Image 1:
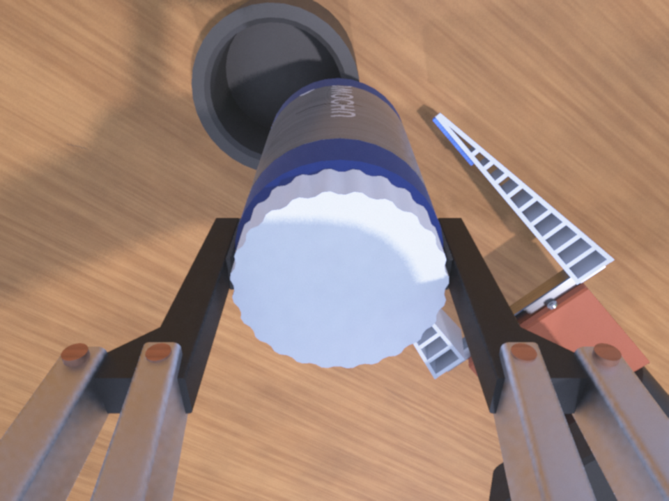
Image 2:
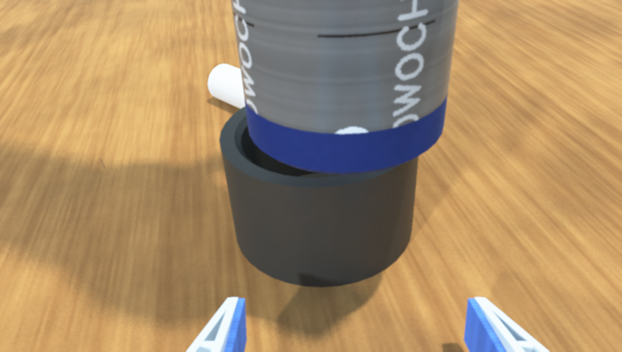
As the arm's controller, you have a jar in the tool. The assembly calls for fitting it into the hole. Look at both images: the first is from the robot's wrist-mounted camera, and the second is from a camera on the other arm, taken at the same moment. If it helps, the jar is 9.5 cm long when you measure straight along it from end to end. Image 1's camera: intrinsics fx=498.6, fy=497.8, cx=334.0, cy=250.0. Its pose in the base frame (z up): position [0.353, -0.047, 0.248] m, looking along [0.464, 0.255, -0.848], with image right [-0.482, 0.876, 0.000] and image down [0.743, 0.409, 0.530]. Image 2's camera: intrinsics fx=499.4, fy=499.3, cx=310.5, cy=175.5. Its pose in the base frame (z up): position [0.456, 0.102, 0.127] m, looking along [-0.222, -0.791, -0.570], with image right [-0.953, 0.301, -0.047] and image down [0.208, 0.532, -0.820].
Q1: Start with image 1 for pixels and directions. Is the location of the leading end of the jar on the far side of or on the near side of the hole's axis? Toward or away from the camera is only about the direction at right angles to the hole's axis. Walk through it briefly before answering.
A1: Image 1: leading end at [337, 146], hole at [276, 95]
Image 2: leading end at [344, 124], hole at [319, 128]
Let g be the gap along the axis, d the offset away from image 1's camera, and s the offset to the right in image 1
s ≈ 27.2 mm
In image 1 it looks 8.7 mm out along the axis: 0.28 g + 0.94 d - 0.22 s = 8.7
In image 2 it looks 0.9 mm out along the axis: 0.87 g - 0.29 d - 0.4 s = 0.9
Solving: g = 17.1 mm, d = 10.5 mm
Final answer: far side
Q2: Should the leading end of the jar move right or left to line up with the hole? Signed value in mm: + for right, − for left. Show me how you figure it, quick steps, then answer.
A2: Leading end at [337, 146], hole at [276, 95]
Gap along the axis ≈ 17.0 mm
Pushed straight in, it lands at [337, 132]
Its miss has a component of 65.7 px right
Scale that way ≈ 2.41 px/mm
Offset = 65.7 / 2.41 = 27.3 mm
Final answer: -27.3
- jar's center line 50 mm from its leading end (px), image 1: [338, 203]
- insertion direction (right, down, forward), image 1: [0.00, -0.53, 0.85]
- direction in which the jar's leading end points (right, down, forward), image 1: [0.00, -0.53, 0.85]
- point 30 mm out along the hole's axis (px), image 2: [315, 44]
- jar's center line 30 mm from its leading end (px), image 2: [343, 16]
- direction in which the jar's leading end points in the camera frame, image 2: [0.05, 0.82, 0.57]
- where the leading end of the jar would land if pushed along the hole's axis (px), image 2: [345, 174]
